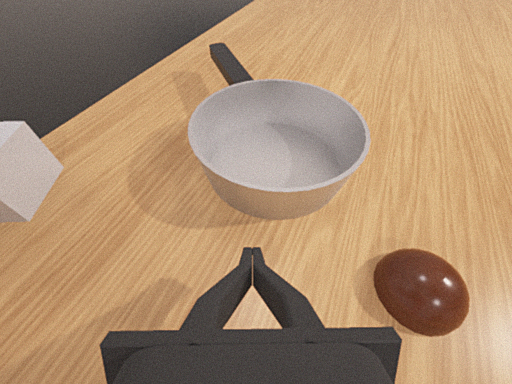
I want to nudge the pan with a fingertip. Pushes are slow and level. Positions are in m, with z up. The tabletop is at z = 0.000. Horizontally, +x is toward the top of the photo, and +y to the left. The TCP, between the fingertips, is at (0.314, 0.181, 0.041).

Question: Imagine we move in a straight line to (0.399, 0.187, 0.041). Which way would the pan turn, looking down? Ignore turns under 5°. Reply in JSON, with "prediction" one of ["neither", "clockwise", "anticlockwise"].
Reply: {"prediction": "clockwise"}

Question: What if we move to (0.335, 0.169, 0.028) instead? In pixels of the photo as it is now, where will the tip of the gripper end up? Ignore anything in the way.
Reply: (270, 235)

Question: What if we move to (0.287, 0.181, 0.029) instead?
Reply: (251, 311)

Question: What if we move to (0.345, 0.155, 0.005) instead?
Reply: (285, 238)

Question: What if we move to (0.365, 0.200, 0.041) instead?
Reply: (226, 189)

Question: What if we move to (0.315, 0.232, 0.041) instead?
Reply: (166, 255)

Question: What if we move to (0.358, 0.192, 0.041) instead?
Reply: (236, 197)

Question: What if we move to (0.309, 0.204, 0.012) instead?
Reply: (217, 282)
